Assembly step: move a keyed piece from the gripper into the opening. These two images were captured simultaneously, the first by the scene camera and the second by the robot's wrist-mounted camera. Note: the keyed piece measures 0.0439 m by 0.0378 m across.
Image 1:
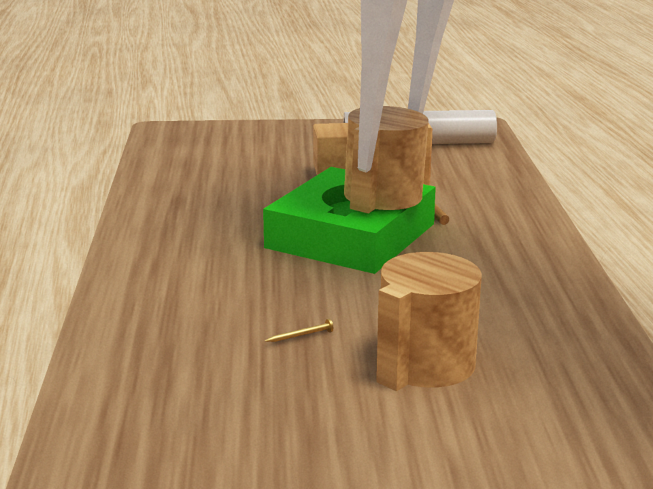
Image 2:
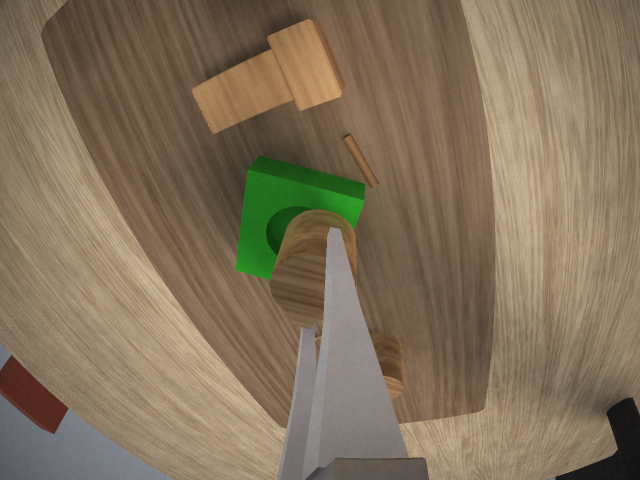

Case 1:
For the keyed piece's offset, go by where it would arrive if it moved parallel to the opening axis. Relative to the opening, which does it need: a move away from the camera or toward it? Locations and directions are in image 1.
away
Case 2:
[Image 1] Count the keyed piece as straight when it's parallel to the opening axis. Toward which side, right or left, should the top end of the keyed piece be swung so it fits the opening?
left
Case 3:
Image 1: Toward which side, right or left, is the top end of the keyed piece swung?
right
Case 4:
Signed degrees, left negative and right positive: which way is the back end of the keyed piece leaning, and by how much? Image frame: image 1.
+2°
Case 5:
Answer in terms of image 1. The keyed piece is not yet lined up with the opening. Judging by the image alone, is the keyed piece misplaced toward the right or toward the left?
Toward the right
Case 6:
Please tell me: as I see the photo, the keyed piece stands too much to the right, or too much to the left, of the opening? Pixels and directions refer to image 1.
Too much to the right
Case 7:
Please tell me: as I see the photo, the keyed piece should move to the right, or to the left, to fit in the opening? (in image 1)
To the left
